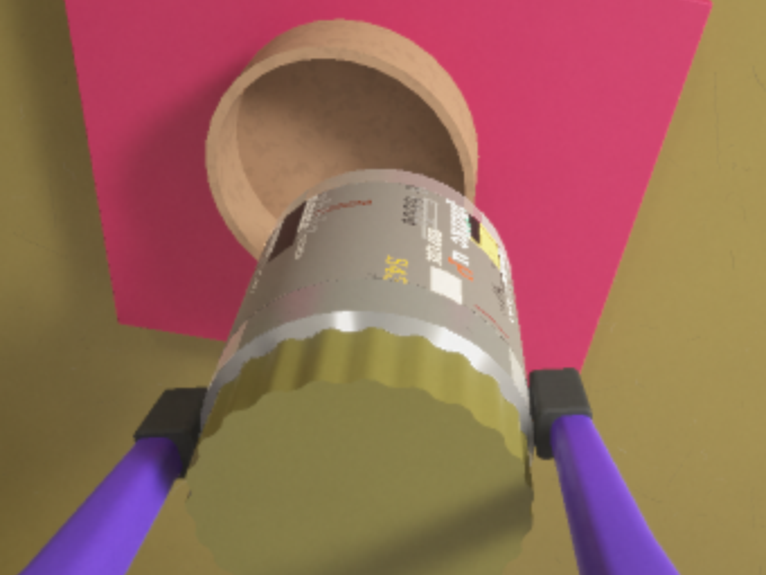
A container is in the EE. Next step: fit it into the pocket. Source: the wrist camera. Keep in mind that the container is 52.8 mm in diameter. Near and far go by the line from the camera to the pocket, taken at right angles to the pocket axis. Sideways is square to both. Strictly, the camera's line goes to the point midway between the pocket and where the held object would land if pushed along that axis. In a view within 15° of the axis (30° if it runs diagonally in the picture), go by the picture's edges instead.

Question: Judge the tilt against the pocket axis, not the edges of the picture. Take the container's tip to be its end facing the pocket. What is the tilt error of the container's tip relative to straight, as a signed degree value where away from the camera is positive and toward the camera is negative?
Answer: +5°
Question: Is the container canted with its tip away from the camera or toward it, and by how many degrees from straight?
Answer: Tip away from the camera, 5°
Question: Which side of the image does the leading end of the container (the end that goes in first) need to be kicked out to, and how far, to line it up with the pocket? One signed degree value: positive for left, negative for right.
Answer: -3°
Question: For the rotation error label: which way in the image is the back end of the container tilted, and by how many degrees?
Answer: Right, 3°
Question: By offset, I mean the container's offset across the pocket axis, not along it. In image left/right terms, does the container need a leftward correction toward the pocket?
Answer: Yes
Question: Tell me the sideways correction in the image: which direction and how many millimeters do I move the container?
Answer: Left, 15.8 mm
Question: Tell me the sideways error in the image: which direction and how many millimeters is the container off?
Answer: Right, 15.8 mm
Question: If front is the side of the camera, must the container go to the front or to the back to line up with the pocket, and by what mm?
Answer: To the front, 3.8 mm.
